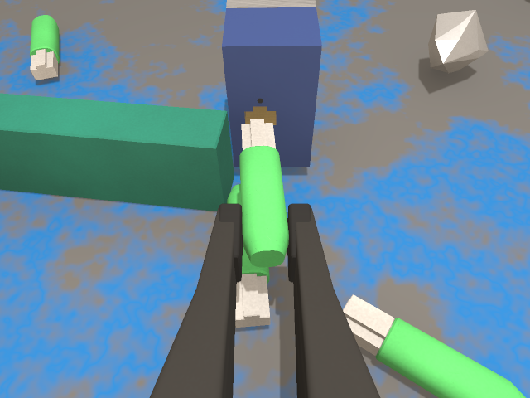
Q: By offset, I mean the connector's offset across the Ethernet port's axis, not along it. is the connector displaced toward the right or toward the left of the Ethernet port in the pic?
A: toward the left
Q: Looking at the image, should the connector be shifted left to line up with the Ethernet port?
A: No
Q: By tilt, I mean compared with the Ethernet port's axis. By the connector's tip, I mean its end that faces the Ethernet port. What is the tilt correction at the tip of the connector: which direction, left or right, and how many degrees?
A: Right, 4°
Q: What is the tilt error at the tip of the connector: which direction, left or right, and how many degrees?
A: Left, 4°
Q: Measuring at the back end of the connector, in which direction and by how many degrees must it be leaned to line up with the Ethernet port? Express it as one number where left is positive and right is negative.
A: +4°
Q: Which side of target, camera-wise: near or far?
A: Far.
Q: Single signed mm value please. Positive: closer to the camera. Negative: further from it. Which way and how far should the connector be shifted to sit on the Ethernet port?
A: 1
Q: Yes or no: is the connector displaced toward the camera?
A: No
